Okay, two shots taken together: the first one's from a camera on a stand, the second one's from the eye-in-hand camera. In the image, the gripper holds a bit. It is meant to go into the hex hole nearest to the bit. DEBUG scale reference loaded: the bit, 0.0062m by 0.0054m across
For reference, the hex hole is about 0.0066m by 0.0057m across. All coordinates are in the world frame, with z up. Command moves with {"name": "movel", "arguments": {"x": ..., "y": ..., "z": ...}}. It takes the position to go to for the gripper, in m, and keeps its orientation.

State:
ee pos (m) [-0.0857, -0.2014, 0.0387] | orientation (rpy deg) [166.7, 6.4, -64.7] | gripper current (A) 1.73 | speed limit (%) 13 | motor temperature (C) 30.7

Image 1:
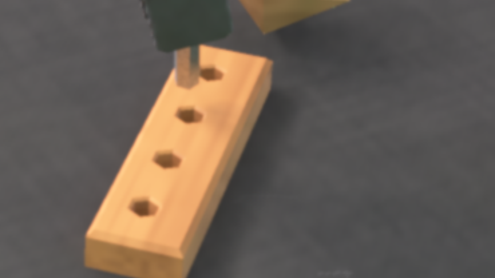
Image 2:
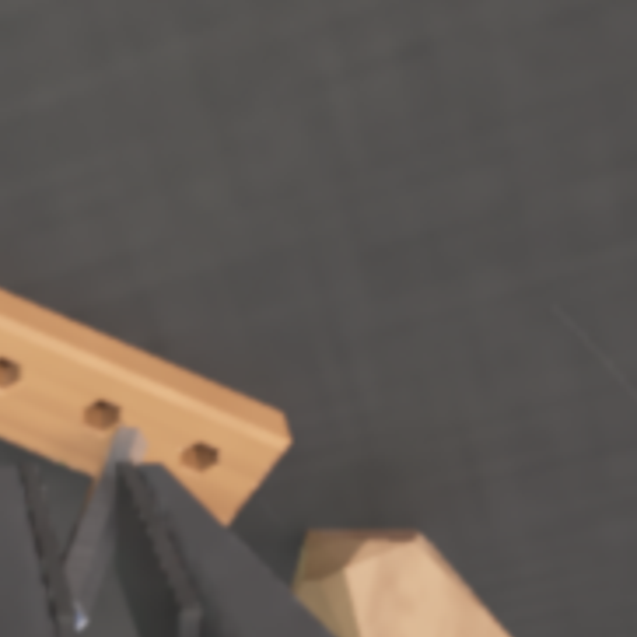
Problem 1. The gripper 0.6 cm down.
{"name": "movel", "arguments": {"x": -0.0857, "y": -0.2014, "z": 0.0327}}
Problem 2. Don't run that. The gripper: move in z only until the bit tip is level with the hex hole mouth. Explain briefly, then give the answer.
Now at [-0.0857, -0.2014, 0.0387]
Move by [0.0000, 0.0000, -0.0067]
x: -0.0857 + 0.0000 = -0.0857
y: -0.2014 + 0.0000 = -0.2014
z: 0.0387 - 0.0067 = 0.0320
Final answer: {"name": "movel", "arguments": {"x": -0.0857, "y": -0.2014, "z": 0.0320}}
